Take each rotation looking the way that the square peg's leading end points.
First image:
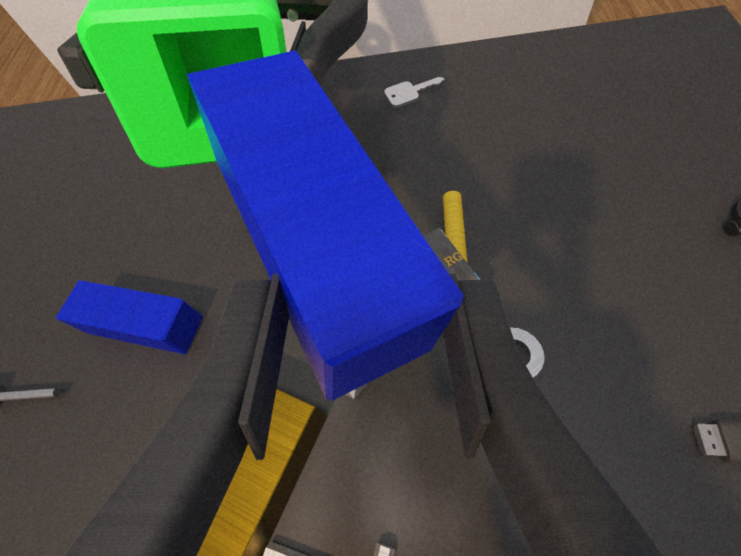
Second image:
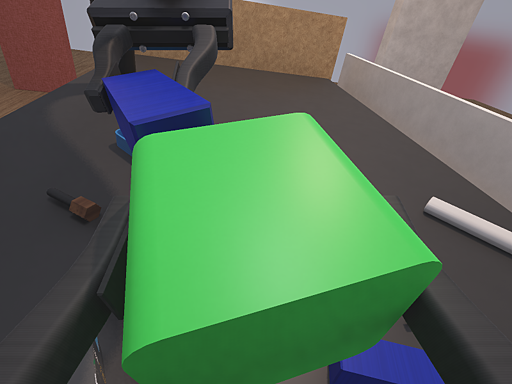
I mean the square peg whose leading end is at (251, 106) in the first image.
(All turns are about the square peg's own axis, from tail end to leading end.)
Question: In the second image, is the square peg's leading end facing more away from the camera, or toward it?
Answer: toward

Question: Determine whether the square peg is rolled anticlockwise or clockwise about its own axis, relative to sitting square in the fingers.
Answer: clockwise

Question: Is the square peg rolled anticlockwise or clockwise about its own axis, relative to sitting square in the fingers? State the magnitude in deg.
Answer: 5° clockwise
